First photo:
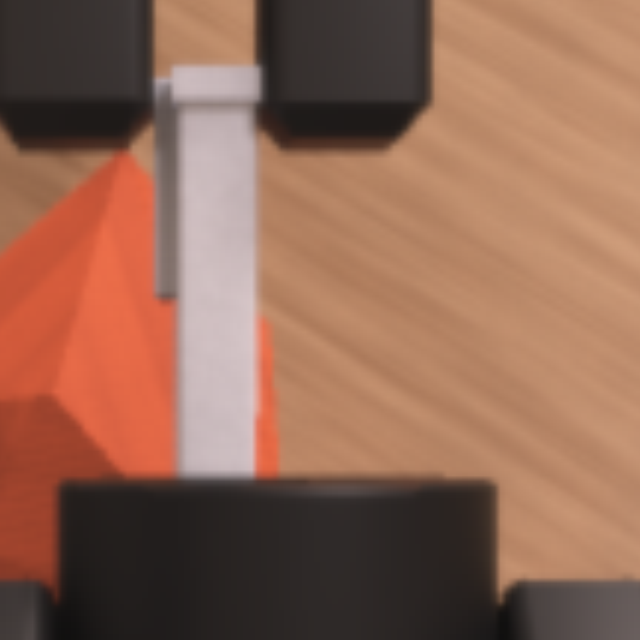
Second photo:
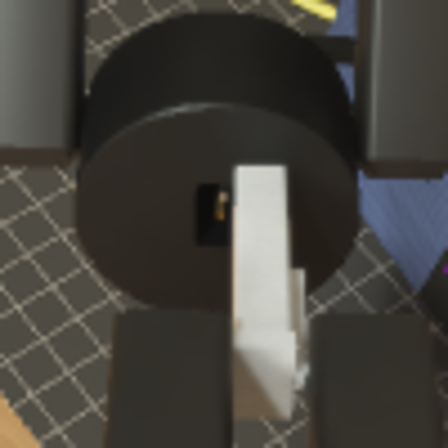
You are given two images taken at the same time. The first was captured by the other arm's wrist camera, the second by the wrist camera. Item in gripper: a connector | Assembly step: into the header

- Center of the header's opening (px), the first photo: [269, 480]
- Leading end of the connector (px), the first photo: [214, 479]
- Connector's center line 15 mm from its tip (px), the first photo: [214, 245]
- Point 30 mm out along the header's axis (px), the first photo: [270, 20]
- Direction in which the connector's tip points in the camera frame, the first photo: [0.00, 1.00, 0.06]
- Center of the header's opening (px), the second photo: [221, 216]
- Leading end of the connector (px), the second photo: [259, 194]
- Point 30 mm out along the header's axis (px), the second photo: [219, 444]
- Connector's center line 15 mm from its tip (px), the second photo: [261, 300]
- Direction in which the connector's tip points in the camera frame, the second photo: [0.03, -0.69, 0.72]
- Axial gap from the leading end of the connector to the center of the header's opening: 0.1 mm
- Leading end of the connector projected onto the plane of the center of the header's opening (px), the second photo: [259, 193]
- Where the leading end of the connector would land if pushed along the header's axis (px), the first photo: [214, 482]

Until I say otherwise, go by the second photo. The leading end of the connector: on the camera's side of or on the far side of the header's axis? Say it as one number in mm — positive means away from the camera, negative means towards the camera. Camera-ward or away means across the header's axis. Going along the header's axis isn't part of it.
-3.0

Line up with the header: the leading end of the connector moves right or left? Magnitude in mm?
3.8 mm left

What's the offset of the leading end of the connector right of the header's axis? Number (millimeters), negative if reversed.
3.8

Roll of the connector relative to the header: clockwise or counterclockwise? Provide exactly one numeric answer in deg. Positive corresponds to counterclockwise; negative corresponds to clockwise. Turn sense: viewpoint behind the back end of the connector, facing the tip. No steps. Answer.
1

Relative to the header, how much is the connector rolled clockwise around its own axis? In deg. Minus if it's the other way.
-1

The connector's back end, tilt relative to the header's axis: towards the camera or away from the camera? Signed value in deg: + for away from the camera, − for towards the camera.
0
